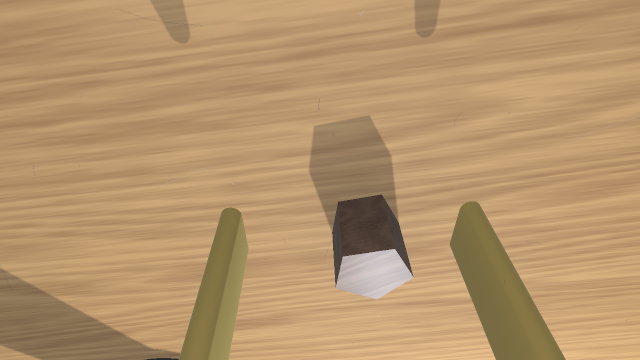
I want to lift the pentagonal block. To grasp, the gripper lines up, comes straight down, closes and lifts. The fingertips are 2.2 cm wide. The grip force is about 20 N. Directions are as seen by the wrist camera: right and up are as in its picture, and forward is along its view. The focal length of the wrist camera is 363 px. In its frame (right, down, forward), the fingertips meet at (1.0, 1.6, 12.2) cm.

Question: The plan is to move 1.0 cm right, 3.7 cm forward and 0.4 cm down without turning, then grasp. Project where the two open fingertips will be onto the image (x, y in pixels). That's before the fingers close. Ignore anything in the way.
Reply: (285, 227) and (444, 223)

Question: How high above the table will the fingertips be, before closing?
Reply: 1.8 cm

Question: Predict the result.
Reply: It's held firmly, and lifts cleanly.
